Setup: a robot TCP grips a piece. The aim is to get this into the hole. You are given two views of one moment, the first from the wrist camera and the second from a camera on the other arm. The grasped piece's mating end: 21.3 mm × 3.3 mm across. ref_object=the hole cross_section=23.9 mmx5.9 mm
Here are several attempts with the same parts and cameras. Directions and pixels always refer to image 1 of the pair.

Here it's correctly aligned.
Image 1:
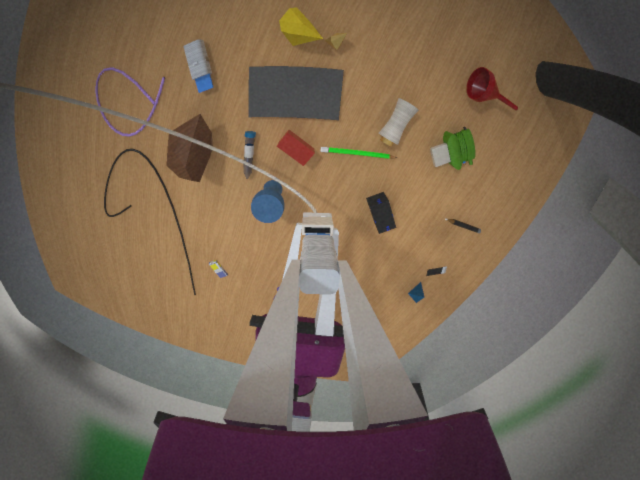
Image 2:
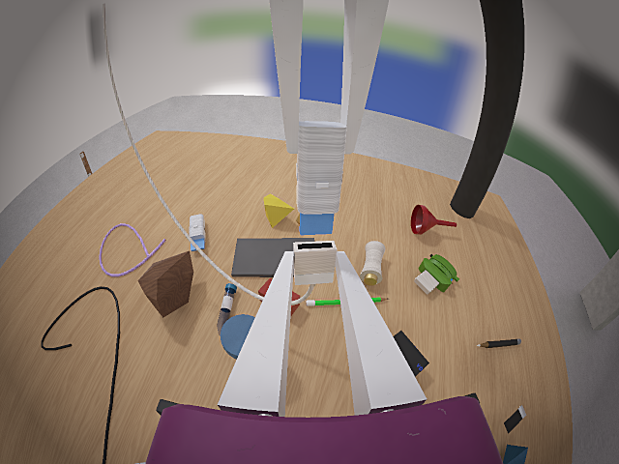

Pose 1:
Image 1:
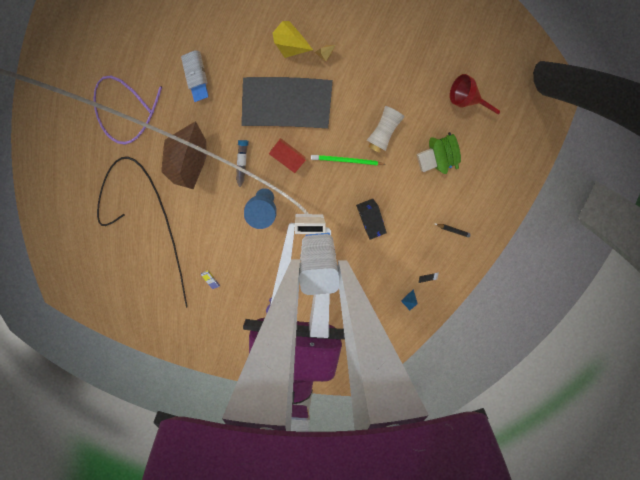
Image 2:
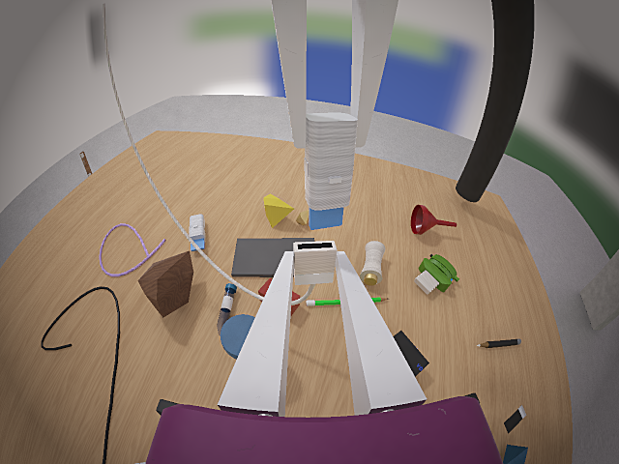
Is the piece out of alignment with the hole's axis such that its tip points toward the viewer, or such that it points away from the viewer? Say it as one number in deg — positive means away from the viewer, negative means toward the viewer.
-4

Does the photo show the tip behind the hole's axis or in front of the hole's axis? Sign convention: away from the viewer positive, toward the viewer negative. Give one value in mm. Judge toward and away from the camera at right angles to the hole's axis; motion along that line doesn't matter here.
1.3

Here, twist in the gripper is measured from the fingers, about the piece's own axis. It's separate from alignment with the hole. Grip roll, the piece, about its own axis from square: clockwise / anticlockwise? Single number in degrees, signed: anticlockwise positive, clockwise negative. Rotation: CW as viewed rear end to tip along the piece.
7

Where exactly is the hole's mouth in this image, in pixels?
(310,228)

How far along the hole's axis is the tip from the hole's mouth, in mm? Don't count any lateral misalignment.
15.8 mm

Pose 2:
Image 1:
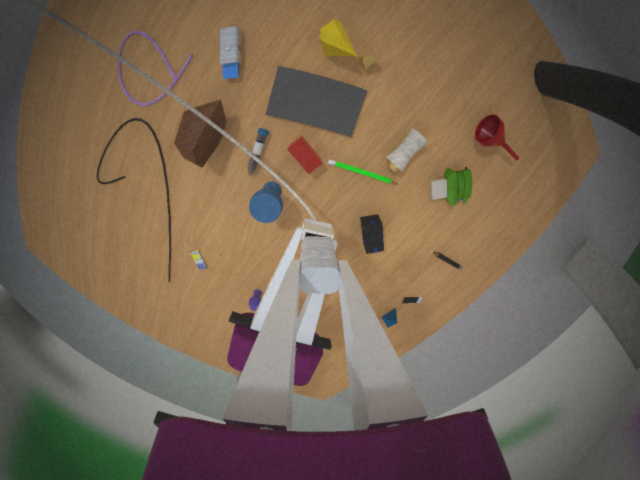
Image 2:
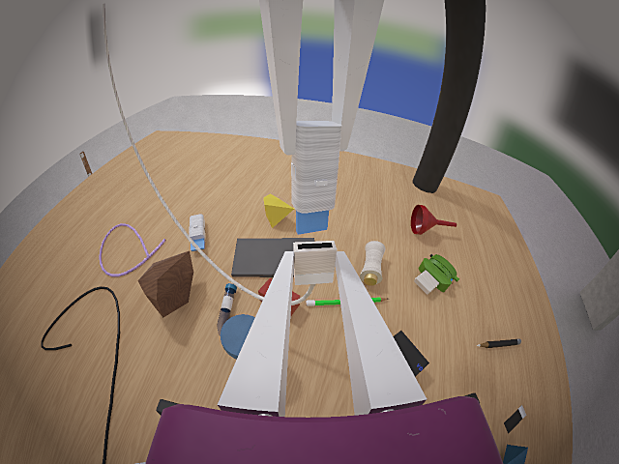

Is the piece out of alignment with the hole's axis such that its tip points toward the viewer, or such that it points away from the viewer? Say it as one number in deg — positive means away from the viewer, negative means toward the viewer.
0

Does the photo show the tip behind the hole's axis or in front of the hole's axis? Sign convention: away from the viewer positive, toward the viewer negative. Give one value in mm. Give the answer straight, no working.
-3.7

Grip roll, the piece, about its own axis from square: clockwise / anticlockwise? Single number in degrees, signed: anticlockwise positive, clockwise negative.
0

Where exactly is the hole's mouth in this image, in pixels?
(317,237)

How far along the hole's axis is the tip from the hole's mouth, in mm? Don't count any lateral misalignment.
10.3 mm

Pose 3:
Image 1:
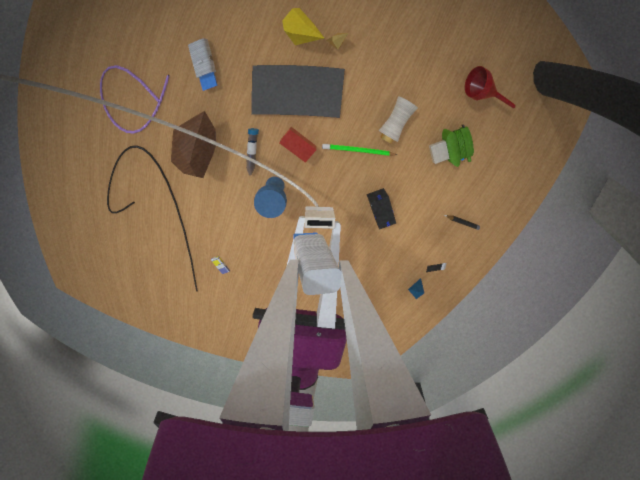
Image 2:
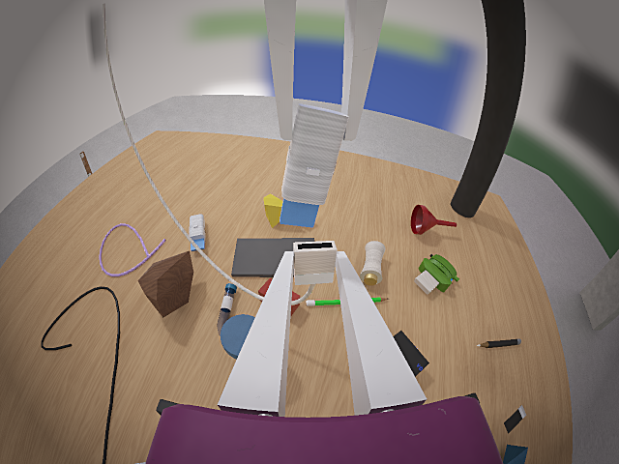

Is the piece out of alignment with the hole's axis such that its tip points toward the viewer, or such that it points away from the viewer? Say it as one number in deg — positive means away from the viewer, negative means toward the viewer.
-1

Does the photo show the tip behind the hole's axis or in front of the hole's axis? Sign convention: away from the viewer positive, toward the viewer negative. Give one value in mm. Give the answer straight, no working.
2.9

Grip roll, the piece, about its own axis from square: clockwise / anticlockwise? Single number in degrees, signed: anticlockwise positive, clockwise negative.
0

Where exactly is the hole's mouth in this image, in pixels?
(319,223)

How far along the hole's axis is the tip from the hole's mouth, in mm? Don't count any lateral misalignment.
20.0 mm
